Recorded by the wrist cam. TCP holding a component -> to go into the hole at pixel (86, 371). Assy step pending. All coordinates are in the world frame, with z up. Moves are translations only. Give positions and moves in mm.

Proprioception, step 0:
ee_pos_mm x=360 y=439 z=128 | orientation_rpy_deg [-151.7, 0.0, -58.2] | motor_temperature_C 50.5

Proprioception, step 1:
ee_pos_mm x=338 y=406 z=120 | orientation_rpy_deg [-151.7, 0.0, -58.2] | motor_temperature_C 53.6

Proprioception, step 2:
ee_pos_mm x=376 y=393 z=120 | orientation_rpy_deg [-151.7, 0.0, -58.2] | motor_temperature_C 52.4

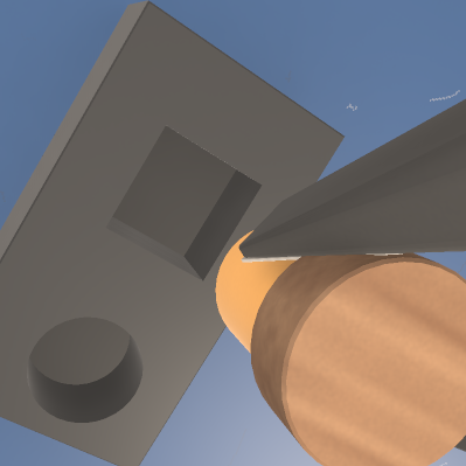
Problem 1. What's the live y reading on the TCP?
393 mm
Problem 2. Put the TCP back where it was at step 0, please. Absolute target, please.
x=360 y=439 z=128
